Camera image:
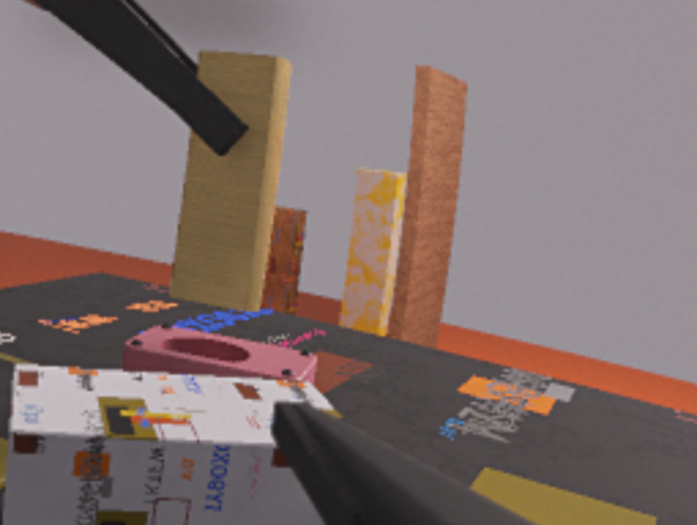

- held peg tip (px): (213, 302)
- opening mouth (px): (204, 349)
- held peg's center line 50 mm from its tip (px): (232, 169)
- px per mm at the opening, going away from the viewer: 0.7
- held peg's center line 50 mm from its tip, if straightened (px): (226, 169)
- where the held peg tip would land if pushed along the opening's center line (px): (208, 351)
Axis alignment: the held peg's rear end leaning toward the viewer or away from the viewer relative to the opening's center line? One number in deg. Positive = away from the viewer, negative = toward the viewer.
5.8
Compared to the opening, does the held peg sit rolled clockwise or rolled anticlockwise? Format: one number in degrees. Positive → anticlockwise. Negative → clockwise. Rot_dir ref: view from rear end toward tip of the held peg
0.0
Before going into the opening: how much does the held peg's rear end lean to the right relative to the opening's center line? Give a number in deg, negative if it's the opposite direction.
2.7
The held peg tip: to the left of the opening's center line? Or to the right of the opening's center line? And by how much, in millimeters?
right, 1 mm
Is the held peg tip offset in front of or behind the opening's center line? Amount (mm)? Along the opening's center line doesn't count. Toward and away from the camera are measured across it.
Unclear from this view: somewhere between 17 mm in front and 0 mm. A closer look or another angle would help.
